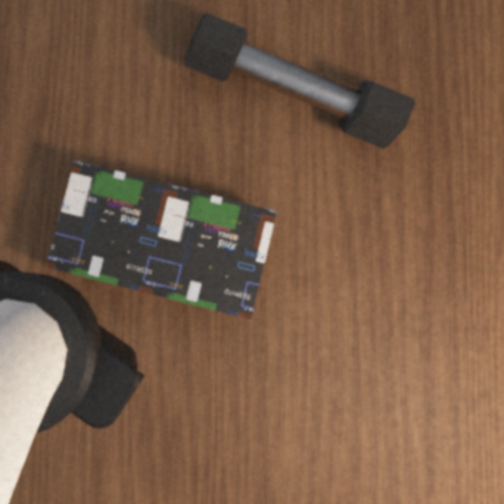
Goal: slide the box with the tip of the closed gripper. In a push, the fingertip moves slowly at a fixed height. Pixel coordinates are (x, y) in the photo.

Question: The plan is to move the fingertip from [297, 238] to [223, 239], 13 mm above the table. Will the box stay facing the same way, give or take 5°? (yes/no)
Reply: yes
